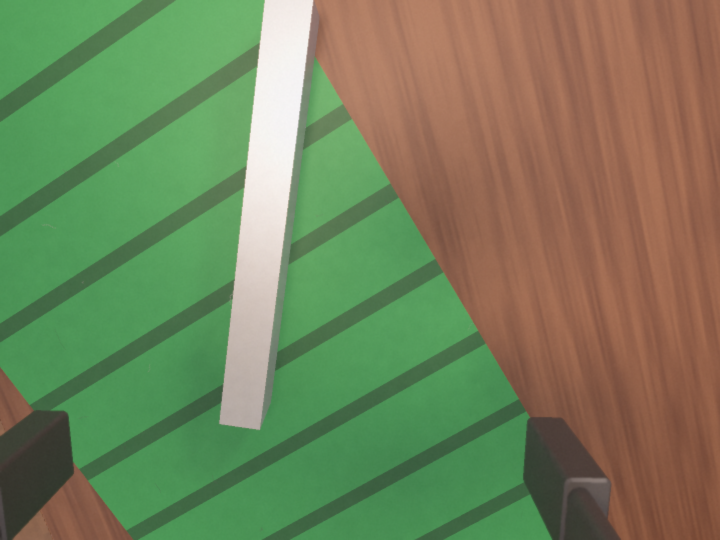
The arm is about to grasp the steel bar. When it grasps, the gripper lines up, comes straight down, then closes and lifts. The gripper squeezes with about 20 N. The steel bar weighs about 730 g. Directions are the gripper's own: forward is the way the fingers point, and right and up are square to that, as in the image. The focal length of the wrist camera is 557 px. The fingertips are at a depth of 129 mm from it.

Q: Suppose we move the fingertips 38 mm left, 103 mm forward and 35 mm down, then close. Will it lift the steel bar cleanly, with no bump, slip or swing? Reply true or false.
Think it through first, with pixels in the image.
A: Open fingertips: (118, 397) and (363, 400)
Their height above the table: 35 mm
Way in: clear.
Between the pads: nothing. They close 6 mm short of it.
Answer: false

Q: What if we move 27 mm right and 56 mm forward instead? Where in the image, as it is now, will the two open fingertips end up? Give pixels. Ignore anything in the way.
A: (240, 359) and (558, 363)

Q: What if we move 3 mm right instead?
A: (83, 443) and (535, 449)
